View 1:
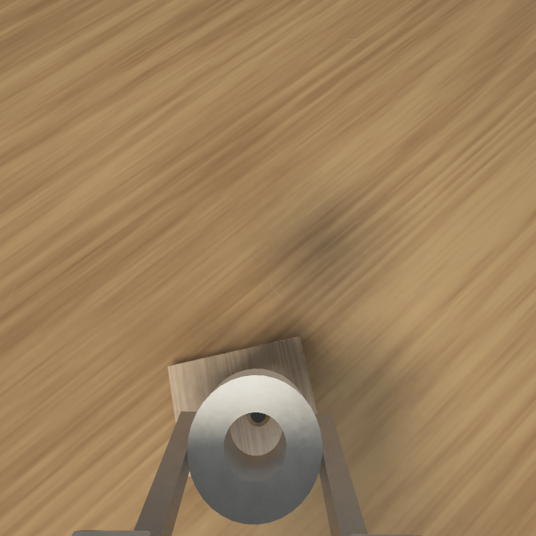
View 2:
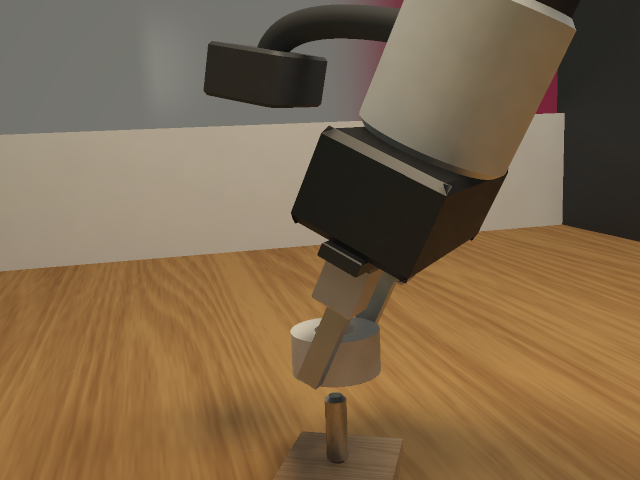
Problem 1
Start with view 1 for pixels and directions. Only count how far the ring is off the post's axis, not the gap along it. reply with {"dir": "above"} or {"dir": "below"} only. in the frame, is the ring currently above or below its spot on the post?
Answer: {"dir": "below"}
